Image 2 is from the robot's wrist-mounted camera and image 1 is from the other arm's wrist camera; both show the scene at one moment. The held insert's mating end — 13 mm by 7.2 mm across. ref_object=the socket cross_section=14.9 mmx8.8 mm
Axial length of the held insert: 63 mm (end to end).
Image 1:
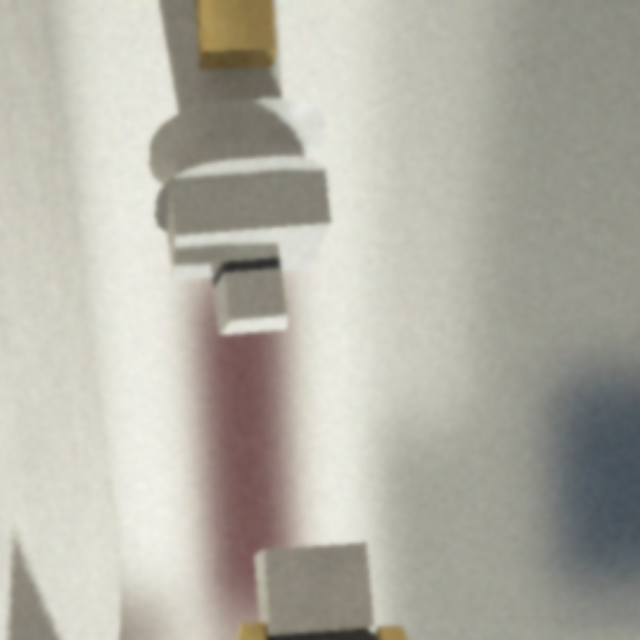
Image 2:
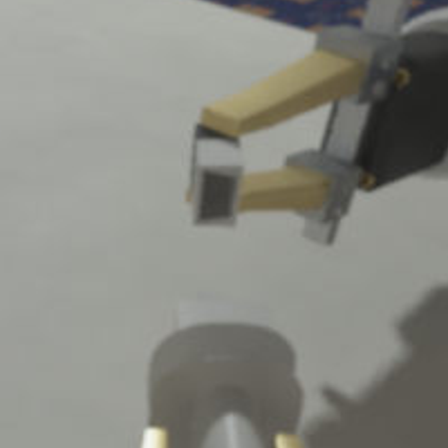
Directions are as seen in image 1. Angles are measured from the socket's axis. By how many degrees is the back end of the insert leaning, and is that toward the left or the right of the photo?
2°, toward the left.
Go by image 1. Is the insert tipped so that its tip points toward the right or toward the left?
Its tip points toward the right.
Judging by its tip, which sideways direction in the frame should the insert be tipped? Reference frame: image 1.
Left
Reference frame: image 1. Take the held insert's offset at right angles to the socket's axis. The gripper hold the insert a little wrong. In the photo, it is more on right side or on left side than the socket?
Left side
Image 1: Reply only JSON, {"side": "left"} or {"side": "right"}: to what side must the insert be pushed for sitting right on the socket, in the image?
{"side": "right"}
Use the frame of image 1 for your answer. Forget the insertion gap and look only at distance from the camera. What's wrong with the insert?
Too far from the camera.
